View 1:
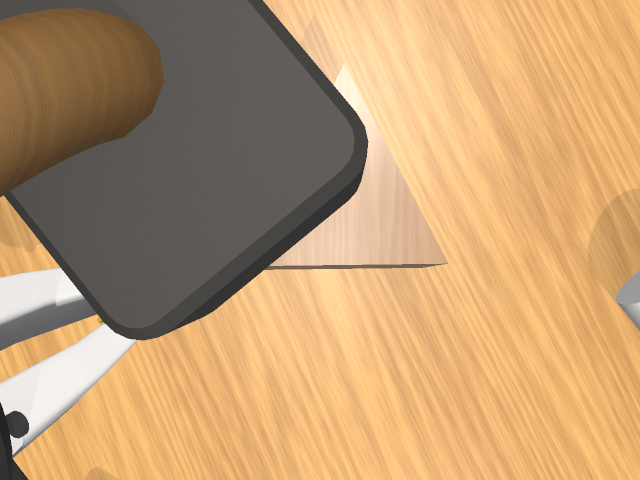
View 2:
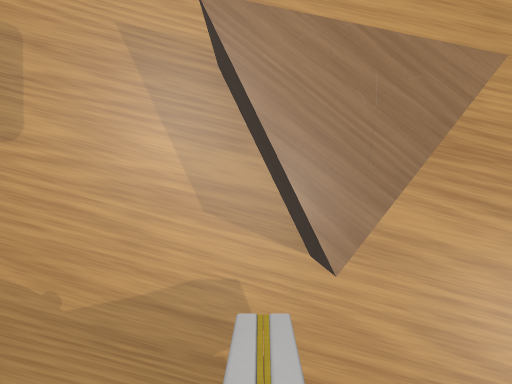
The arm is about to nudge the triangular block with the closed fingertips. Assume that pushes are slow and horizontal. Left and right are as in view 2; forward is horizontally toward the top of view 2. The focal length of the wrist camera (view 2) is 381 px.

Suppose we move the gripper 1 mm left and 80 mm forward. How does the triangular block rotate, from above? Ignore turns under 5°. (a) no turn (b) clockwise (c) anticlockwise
b

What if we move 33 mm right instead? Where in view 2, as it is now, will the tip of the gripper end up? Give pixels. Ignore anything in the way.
(386, 337)

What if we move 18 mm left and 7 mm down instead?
(202, 329)

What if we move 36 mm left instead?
(132, 336)
